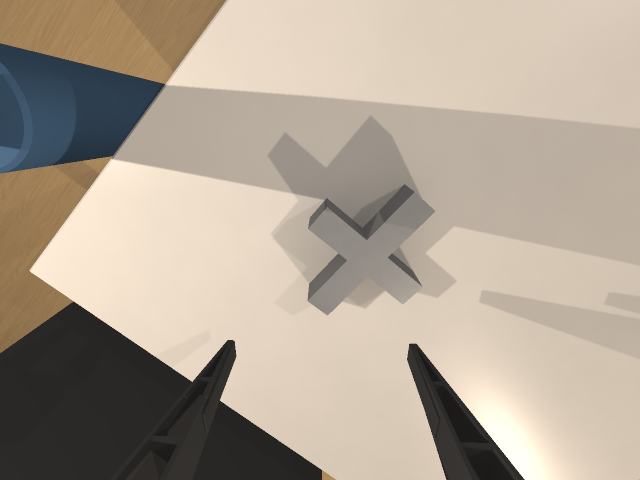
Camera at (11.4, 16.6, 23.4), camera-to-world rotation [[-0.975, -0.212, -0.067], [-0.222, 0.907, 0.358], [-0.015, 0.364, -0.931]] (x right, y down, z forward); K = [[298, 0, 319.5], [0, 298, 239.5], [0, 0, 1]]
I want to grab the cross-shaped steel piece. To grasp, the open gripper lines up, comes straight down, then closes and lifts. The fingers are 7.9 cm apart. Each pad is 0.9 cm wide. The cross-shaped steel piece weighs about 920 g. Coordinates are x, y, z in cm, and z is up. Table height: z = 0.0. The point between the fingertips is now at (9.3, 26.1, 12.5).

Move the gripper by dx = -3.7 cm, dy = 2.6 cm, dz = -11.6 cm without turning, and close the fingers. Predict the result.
A finger hits the cross-shaped steel piece on the way in.

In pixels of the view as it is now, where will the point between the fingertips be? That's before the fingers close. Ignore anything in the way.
(357, 286)
